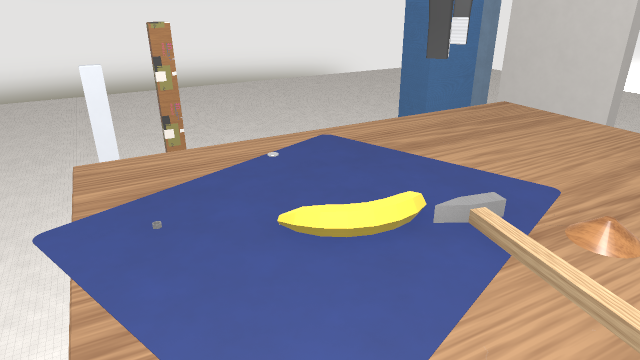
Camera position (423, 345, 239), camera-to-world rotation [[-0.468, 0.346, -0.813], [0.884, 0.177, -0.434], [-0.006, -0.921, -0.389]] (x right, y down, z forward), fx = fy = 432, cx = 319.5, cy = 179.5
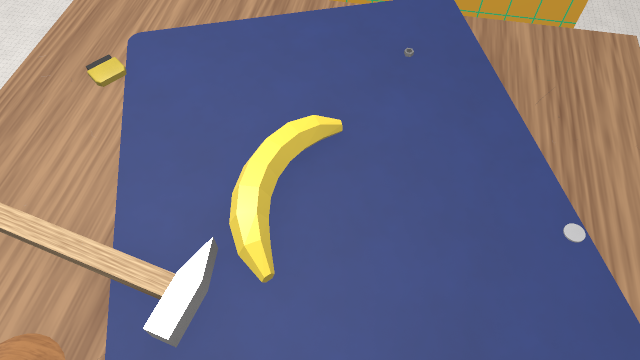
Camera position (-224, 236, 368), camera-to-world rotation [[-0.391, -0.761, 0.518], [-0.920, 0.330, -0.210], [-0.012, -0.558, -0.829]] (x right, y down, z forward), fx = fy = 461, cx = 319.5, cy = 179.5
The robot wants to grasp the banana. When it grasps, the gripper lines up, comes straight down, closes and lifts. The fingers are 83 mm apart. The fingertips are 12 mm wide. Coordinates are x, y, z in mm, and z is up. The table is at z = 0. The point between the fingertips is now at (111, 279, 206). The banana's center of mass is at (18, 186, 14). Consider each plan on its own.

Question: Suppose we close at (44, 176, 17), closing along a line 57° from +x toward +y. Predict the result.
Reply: It slips out of the fingers as they lift.

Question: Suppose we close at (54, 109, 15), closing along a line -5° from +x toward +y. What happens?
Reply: It slips out of the fingers as they lift.
